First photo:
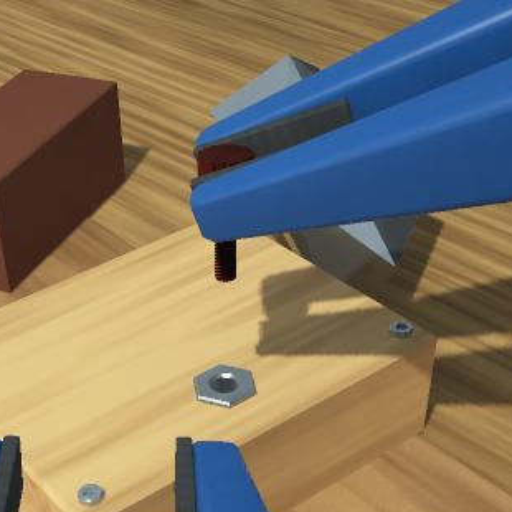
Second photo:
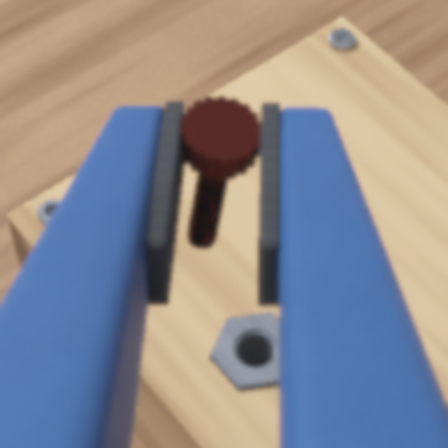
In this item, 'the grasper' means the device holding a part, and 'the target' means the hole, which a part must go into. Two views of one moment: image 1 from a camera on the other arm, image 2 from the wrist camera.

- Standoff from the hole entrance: 30.0 mm
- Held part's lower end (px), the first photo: (225, 277)
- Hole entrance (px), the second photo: (255, 348)
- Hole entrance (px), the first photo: (224, 382)
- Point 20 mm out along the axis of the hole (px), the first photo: (222, 301)
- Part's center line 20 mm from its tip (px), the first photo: (225, 169)
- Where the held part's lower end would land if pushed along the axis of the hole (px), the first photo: (227, 406)
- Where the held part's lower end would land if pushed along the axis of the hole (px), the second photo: (204, 352)
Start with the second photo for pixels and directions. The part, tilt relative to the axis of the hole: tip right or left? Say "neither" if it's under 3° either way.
Left
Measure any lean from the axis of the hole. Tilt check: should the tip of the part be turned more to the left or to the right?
right
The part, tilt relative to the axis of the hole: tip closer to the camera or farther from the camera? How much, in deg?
Farther, 1°
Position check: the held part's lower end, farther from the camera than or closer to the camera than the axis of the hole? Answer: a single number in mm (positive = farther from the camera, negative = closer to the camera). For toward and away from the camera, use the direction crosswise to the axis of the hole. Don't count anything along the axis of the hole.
-0.7
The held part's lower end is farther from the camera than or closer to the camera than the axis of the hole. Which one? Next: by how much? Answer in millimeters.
Closer, 0.7 mm
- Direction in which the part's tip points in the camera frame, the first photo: [0.04, 0.81, 0.59]
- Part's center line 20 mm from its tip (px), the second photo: (219, 142)
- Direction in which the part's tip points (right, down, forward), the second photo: [-0.16, 0.61, 0.78]
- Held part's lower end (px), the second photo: (201, 237)
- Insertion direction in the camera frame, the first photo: [0.06, 0.73, 0.68]
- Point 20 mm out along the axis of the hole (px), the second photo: (258, 275)
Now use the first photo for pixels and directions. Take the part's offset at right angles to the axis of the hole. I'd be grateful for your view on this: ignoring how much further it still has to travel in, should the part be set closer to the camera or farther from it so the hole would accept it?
farther
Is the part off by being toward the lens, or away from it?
Toward the lens, 7.6 mm.
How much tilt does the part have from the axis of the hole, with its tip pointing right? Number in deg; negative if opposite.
-1
